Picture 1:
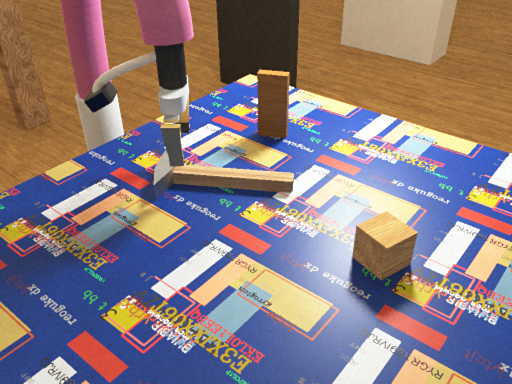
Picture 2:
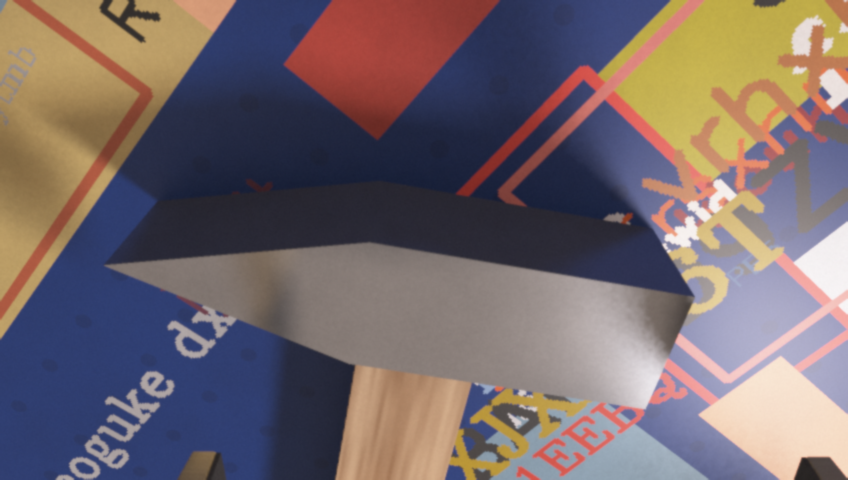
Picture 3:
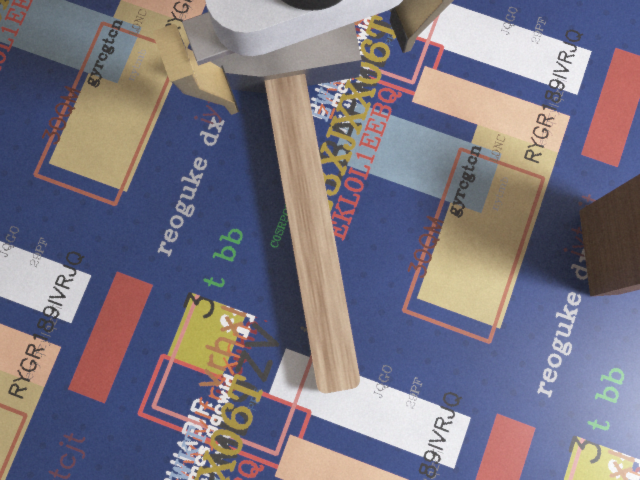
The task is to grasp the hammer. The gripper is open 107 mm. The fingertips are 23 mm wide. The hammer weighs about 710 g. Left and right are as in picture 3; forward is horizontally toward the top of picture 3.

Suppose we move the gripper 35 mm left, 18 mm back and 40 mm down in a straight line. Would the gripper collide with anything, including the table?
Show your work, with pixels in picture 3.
Path of the gripper's tip: (315, 65) to (262, 114)
Height above the table: 52 mm to 13 mm
After 32 mm, a finger hits the hammer at (356, 51).
Answer: Yes
